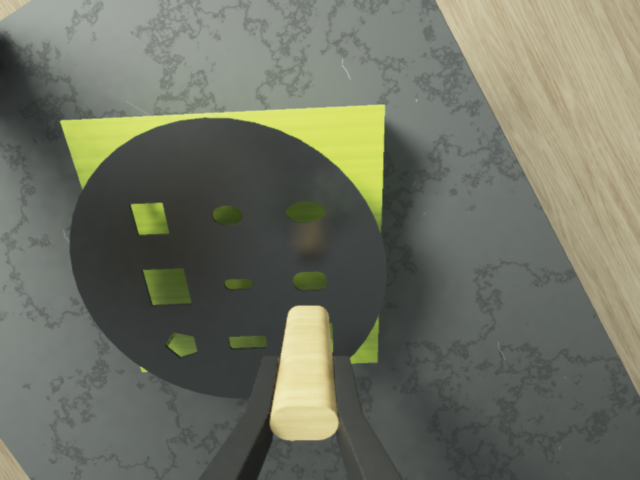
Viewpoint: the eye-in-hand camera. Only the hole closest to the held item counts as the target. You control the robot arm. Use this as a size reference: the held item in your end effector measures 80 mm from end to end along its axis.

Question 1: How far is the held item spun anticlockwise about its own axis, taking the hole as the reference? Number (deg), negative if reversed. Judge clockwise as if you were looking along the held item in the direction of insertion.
-3
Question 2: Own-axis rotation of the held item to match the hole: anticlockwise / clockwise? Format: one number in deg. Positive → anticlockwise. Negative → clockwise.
3
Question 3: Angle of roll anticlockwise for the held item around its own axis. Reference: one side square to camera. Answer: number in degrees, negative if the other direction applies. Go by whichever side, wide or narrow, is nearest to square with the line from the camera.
3
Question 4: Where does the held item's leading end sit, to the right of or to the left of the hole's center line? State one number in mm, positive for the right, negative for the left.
-0.1
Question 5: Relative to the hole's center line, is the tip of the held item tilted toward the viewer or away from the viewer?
Away
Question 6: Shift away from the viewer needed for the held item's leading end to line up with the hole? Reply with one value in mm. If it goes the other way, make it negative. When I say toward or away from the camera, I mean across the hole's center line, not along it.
0.1
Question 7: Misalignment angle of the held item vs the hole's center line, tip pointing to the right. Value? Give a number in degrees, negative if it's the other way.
0
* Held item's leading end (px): (308, 317)
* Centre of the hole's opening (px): (310, 281)
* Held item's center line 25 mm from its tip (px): (307, 339)
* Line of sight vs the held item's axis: 28°
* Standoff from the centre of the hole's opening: 44.4 mm
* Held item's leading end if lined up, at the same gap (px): (308, 317)
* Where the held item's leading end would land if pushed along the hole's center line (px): (309, 281)
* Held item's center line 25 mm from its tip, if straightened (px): (307, 344)
